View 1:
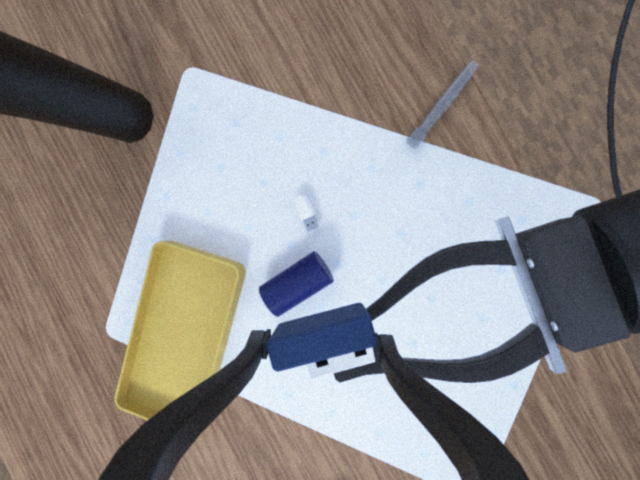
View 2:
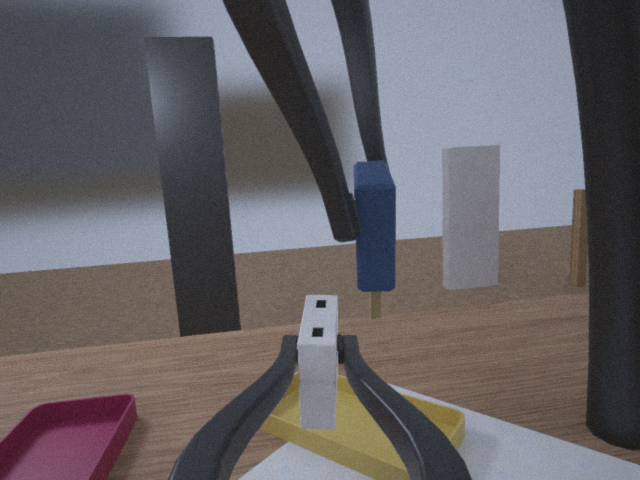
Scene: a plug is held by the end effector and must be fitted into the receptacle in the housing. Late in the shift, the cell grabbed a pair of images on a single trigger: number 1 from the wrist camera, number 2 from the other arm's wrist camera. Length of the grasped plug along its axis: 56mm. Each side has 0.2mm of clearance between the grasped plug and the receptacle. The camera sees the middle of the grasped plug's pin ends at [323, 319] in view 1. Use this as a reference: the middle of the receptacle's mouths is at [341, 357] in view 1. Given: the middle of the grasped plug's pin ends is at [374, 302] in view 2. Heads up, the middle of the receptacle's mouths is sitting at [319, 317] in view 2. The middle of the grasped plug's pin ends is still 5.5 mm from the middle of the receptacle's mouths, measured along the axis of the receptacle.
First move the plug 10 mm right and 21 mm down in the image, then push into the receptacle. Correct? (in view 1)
Not yet. Tilt the plug's tail end 3° up in the image, pivoting on its tip. Then make that move, and guide it straight in.
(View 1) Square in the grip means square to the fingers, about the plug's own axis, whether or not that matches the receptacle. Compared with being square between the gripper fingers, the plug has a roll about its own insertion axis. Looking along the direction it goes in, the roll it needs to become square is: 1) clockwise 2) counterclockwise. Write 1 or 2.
1
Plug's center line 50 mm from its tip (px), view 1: [321, 340]
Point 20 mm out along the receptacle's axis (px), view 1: [342, 365]
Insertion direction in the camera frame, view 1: [0.01, 0.06, 1.00]
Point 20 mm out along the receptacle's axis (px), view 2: [319, 274]
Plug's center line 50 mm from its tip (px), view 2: [372, 186]
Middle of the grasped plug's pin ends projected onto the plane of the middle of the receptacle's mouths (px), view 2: [373, 313]
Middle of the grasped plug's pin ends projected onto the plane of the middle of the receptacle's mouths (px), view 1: [323, 318]
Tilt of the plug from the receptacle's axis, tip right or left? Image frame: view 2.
Right
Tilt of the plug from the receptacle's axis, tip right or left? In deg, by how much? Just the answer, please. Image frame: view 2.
Right, 3°
